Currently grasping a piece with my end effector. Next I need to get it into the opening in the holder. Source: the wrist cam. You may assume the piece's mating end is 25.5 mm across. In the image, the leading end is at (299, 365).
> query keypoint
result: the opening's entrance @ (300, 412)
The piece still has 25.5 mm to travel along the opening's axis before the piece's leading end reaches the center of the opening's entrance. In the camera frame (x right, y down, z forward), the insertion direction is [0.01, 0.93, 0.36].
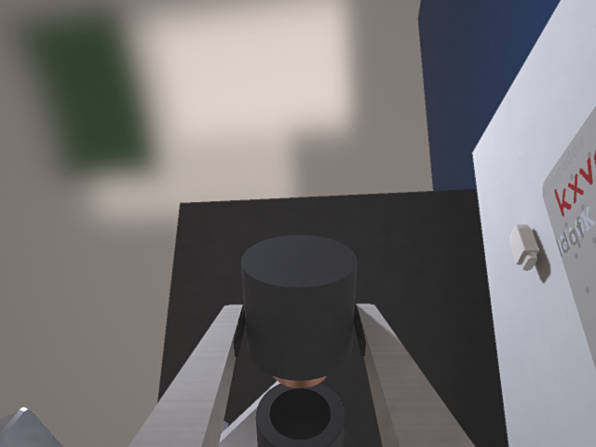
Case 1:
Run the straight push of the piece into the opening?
Yes. It's lined up and straight, so slide it straight in.
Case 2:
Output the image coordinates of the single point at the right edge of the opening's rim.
(330, 411)
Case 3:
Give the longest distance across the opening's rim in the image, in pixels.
61 px
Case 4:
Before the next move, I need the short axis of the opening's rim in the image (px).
51 px
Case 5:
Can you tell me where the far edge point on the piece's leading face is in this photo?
(299, 345)
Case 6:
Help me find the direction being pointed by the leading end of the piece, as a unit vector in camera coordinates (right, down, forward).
[0.01, 0.93, 0.36]
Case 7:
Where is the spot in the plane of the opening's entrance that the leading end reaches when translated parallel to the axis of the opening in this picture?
(300, 412)
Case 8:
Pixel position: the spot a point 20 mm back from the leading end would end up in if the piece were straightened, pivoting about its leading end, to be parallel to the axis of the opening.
(299, 324)
